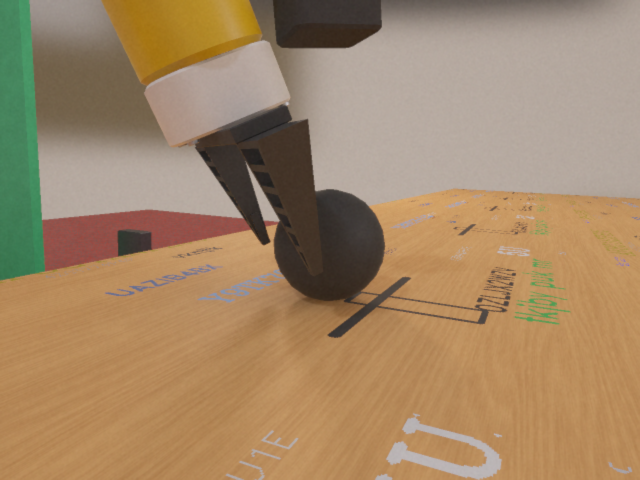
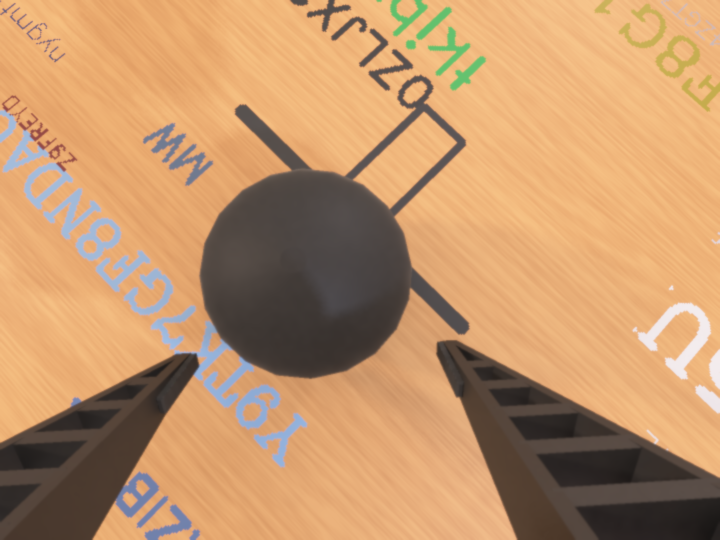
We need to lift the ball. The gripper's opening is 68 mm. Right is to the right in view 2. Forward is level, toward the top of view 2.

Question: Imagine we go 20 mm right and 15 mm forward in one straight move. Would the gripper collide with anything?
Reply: Yes.
